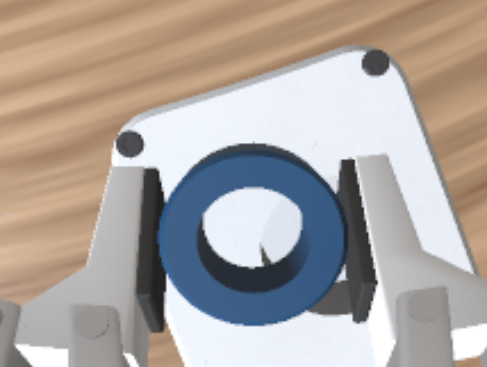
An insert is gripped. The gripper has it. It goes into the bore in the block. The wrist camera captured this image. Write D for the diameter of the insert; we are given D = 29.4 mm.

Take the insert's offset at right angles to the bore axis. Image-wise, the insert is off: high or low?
High
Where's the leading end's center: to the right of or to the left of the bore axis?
left
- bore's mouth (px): [337, 247]
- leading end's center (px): [252, 221]
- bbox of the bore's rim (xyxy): [261, 175, 411, 315]
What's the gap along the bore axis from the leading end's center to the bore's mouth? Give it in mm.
Unclear from nearly end-on: roughly 3 to 18 mm. A look from the side would settle it.
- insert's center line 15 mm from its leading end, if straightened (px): [253, 238]
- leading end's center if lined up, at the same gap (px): [345, 259]
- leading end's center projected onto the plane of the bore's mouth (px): [252, 212]
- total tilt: 0 deg
